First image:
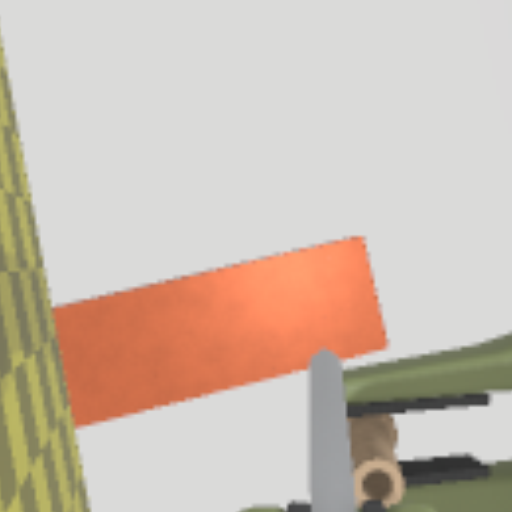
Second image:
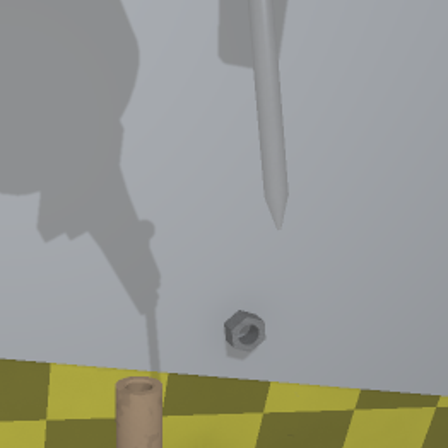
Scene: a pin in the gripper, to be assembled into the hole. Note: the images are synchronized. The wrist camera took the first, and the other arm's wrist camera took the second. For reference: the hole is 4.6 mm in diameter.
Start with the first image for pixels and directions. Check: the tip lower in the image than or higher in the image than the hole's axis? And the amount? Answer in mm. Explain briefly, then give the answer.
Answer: Tip at (324, 350), hole at (377, 486)
Gap along the axis ≈ 25.8 mm
Pushed straight in, it lands at (319, 314)
Its miss has a component of 172.7 px toward the top of the picture
Scale that way ≈ 6.67 px/mm
Offset = 172.7 / 6.67 = 25.9 mm
Answer: 25.9 mm higher
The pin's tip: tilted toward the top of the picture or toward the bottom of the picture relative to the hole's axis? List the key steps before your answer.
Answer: Tip at (324, 350)
30 mm back along its center line: (330, 452)
If it were straight, that would be at (331, 413)
The difference has a component of 39.3 px toward the bottom of the picture
At about 10.15 px/mm, that's 39.3 / 10.15 = 3.9 mm
Its tail end leans asin(3.9 / 30) = 7° that way, so its tip points toward the top of the picture
Answer: up
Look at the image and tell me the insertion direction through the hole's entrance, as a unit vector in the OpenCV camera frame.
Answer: [-0.02, 0.05, 1.00]
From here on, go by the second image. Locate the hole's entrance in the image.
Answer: (139, 385)
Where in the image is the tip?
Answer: (279, 230)
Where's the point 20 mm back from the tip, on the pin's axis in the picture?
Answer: (269, 116)
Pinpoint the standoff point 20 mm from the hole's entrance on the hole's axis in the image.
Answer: (138, 270)
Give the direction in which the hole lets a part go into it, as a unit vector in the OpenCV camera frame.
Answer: [0.01, 0.98, 0.17]
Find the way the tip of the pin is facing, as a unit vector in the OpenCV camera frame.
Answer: [0.14, 0.98, 0.17]
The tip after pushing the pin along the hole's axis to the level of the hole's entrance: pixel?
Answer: (272, 364)
